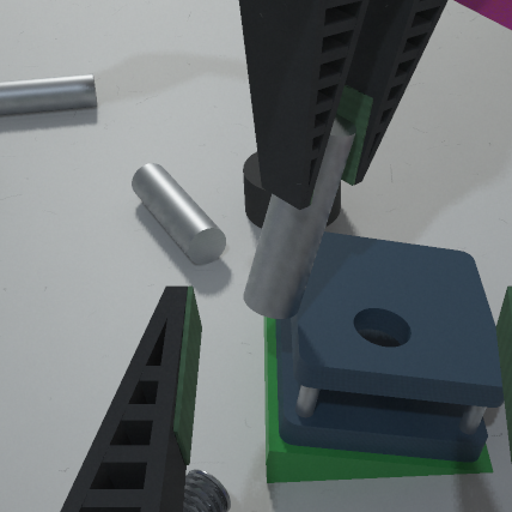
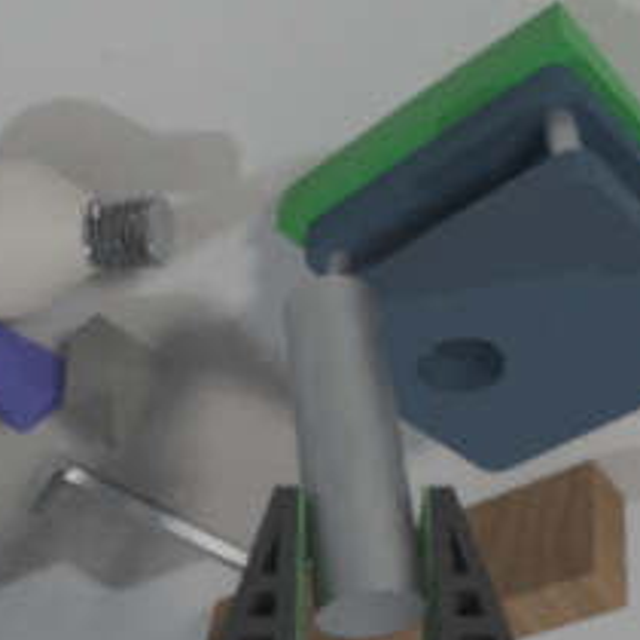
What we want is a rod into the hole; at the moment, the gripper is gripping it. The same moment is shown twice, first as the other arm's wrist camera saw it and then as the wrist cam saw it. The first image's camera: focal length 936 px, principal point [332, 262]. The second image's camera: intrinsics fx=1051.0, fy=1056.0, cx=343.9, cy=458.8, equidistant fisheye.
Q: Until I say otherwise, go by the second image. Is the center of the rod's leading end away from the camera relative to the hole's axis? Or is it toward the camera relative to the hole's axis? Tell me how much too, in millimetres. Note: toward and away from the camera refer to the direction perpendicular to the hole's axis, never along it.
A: 22.9 mm toward
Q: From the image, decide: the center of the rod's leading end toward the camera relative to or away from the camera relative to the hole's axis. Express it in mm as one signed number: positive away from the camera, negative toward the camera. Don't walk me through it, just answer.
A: -22.9
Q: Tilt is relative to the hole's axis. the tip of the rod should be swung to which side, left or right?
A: right
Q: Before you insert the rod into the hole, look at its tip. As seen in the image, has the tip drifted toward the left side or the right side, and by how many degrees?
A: The left side, 6 degrees
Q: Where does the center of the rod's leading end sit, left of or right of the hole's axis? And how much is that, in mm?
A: 20.8 mm left
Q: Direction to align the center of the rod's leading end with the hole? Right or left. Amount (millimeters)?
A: 20.8 mm right
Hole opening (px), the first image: [382, 327]
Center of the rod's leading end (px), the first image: [271, 301]
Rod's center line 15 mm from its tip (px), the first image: [286, 252]
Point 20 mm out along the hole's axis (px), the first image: [401, 267]
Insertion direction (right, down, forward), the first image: [-0.21, 0.80, 0.57]
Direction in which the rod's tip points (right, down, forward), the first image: [-0.28, 0.83, 0.49]
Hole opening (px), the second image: [461, 366]
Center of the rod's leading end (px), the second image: [331, 307]
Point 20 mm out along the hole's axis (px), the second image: [468, 465]
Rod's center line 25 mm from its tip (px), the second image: [349, 443]
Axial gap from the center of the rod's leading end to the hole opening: 4.9 mm
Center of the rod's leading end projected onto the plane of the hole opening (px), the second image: [331, 283]
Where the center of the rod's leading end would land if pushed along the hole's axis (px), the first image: [267, 316]
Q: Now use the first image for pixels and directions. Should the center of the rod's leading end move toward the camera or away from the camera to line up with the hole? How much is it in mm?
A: 8.4 mm away
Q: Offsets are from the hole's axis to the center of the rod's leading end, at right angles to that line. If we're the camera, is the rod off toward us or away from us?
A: toward us
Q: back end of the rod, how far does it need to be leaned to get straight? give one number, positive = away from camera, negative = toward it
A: -5°
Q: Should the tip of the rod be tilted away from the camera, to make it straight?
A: Yes
